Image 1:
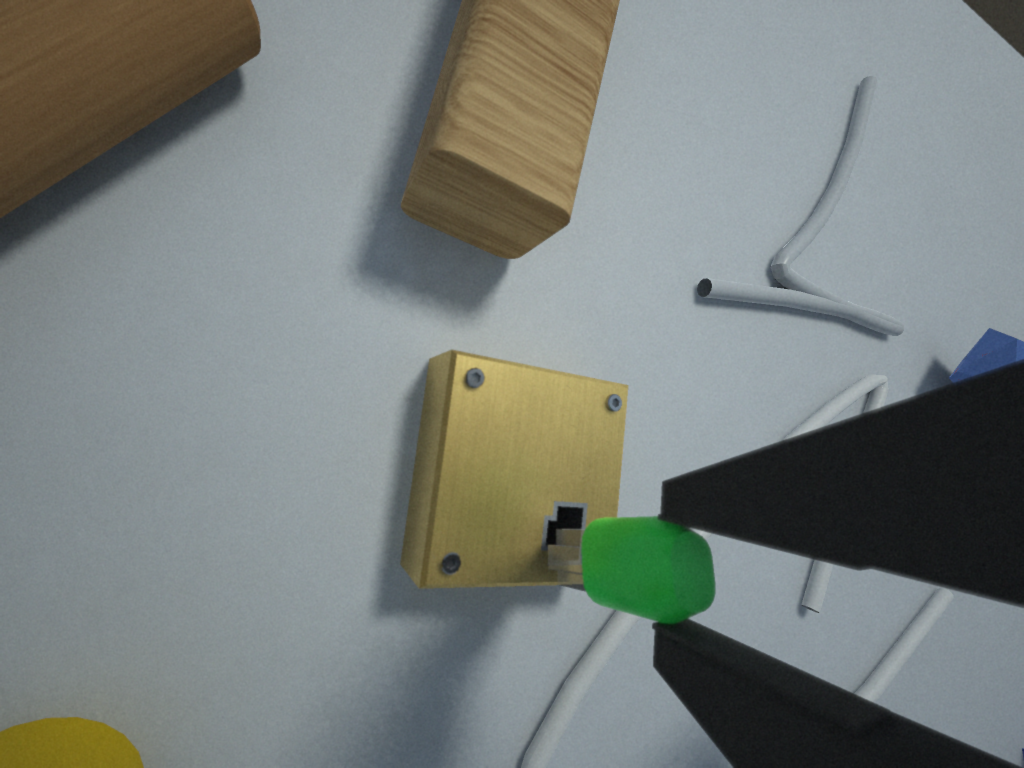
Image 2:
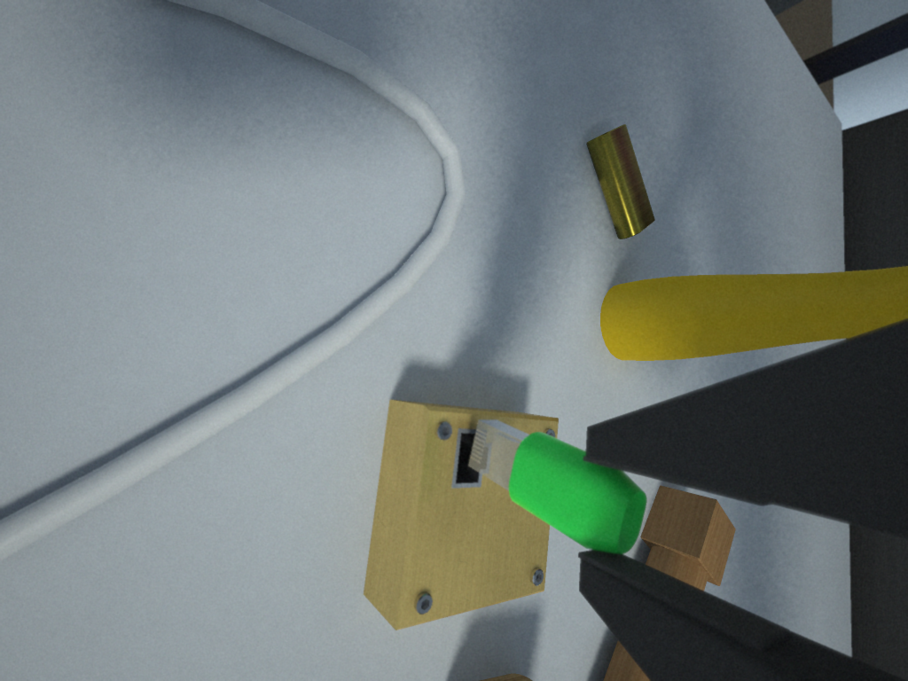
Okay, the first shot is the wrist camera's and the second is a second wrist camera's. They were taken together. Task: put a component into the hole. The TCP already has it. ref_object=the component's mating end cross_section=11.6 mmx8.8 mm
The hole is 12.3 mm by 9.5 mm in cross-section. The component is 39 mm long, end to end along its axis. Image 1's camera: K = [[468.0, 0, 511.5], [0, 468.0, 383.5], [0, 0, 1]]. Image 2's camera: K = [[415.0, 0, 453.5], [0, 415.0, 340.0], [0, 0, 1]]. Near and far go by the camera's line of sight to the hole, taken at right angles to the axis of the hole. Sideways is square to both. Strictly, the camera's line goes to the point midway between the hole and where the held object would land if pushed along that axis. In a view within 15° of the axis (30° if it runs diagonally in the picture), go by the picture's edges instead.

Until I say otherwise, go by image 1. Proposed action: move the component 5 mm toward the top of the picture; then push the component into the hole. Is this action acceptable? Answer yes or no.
No. Swing the component's tail end 9° toward the bottom of the picture and 8° to the far side, pivoting on its leading end. Twist it 2° clockwise, as seen from its tail end. Then make that move, and slide it straight in.
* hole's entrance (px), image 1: [568, 533]
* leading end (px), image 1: [569, 556]
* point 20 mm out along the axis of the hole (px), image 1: [623, 556]
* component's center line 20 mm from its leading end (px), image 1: [620, 562]
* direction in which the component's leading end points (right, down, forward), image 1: [-0.37, 0.27, 0.89]
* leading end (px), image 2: [482, 442]
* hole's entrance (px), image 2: [469, 458]
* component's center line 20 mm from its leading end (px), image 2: [545, 476]
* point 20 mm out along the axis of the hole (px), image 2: [527, 476]
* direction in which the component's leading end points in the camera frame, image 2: [-0.62, -0.17, 0.76]
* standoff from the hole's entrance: 3 mm
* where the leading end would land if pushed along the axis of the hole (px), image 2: [474, 440]
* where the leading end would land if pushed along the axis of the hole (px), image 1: [562, 553]
